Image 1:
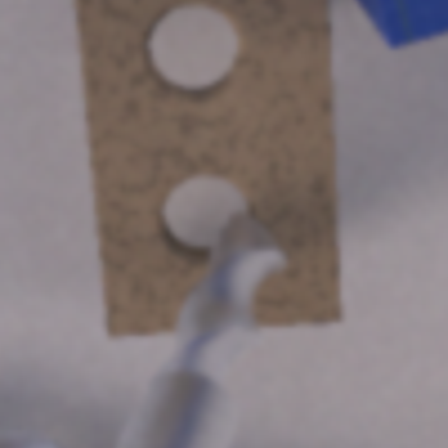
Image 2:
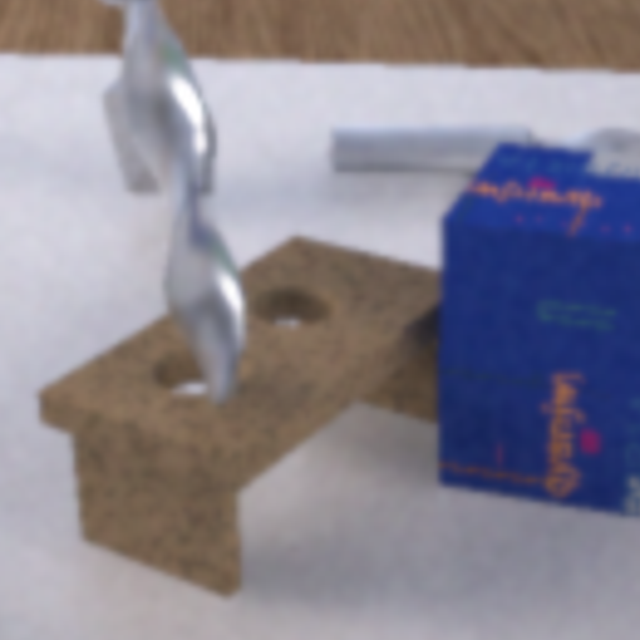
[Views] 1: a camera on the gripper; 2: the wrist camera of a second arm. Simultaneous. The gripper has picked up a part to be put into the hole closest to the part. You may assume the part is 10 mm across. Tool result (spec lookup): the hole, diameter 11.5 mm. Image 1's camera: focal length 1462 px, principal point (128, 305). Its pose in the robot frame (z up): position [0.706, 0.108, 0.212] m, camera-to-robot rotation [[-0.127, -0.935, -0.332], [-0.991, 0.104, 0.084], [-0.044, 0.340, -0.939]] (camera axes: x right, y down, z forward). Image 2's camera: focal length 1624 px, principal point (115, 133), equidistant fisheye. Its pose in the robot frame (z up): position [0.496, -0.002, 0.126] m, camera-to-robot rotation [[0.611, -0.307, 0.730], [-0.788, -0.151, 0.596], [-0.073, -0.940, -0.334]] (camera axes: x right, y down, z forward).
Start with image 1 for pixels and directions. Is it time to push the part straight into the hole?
Not yet. Swing the part's back end 9.6° to the right, pivoting on its leading end. Move the part 6.3 mm to the left and 3.3 mm nearer to the camera. Then guide it straight in.
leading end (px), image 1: (255, 241)
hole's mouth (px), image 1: (206, 219)
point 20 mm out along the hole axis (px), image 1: (206, 266)
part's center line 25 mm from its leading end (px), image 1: (228, 310)
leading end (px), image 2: (223, 386)
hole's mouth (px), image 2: (199, 368)
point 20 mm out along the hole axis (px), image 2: (191, 231)
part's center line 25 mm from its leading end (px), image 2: (184, 207)
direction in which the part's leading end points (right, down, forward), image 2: [0.21, 0.95, 0.24]
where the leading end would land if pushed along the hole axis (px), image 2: (223, 391)
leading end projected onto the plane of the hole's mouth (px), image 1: (255, 239)
